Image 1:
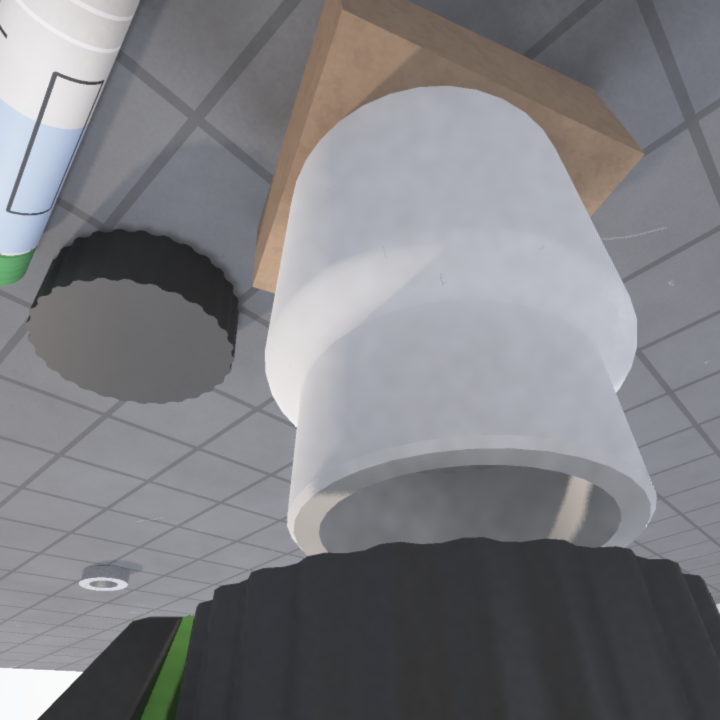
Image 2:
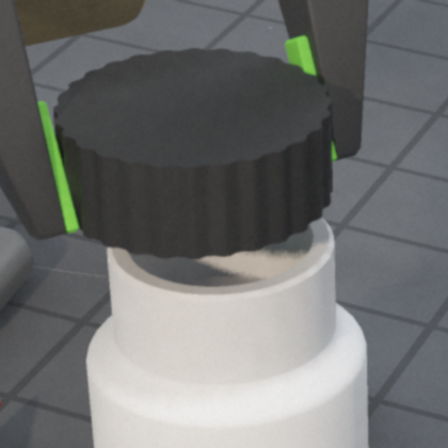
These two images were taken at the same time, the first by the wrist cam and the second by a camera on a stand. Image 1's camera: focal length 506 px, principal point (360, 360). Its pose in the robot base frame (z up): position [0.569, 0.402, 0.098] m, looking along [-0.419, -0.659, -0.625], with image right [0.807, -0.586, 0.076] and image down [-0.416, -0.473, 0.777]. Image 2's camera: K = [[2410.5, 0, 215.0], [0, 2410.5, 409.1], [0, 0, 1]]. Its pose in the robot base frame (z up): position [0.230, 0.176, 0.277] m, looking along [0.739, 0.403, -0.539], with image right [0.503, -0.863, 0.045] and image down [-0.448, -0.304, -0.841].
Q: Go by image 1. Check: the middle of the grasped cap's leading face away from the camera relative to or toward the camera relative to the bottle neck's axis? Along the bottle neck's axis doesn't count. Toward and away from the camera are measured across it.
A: toward
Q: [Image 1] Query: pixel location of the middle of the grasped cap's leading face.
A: (440, 630)
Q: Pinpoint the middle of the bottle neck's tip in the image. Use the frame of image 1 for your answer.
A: (464, 537)
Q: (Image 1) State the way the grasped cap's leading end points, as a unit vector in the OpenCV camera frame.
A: [-0.01, -0.76, 0.66]
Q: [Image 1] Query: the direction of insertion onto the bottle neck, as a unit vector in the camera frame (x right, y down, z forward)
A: [0.01, -0.76, 0.65]
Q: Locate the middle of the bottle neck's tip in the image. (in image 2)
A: (220, 240)
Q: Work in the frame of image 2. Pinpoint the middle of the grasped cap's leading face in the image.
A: (196, 193)
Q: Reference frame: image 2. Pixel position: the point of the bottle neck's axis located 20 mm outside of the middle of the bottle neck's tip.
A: (214, 134)
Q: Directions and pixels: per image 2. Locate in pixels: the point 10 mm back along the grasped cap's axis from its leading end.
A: (193, 139)
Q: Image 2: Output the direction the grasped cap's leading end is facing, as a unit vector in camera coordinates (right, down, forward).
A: [0.03, 0.84, 0.53]
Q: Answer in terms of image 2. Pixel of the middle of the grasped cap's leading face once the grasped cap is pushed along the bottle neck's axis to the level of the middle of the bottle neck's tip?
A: (199, 242)
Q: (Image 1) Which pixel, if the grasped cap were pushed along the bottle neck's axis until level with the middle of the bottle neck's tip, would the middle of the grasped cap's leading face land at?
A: (432, 533)
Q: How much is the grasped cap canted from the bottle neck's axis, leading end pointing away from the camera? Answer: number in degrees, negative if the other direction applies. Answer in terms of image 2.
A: 0
